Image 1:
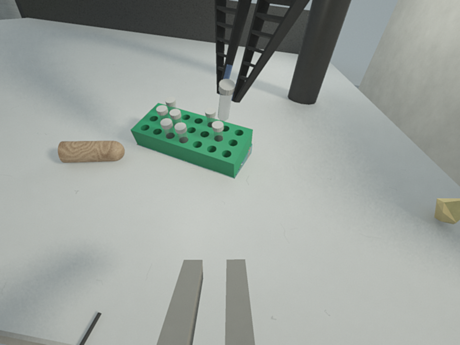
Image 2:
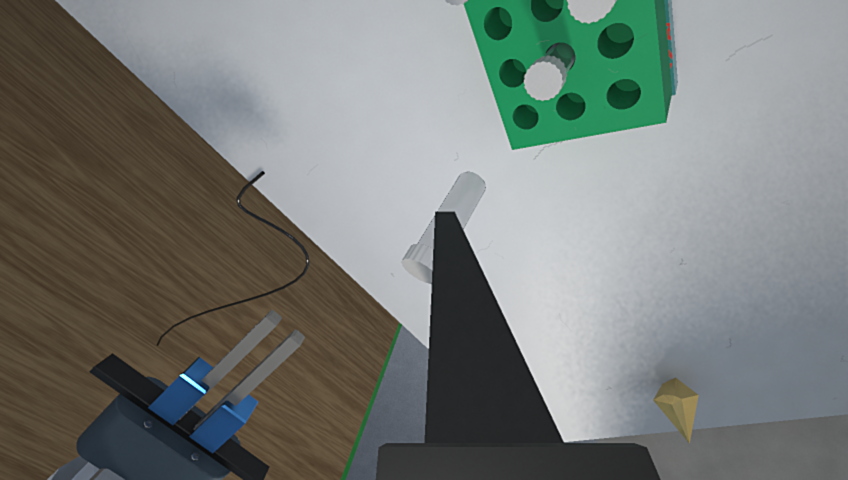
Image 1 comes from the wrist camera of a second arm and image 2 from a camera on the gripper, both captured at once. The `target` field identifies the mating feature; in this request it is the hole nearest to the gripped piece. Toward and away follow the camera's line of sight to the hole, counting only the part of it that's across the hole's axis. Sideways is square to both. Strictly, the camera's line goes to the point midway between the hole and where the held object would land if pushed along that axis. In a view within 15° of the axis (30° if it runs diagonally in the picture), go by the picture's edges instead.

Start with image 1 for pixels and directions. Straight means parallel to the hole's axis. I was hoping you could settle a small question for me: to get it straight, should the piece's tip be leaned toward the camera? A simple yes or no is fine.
Yes
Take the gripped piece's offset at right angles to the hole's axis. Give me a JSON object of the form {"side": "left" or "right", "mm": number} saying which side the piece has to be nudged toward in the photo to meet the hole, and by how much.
{"side": "right", "mm": 2}
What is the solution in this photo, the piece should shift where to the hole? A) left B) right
B
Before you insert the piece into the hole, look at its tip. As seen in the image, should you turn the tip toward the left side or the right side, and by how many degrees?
The right side, 7 degrees
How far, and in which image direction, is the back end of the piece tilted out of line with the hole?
7° to the right
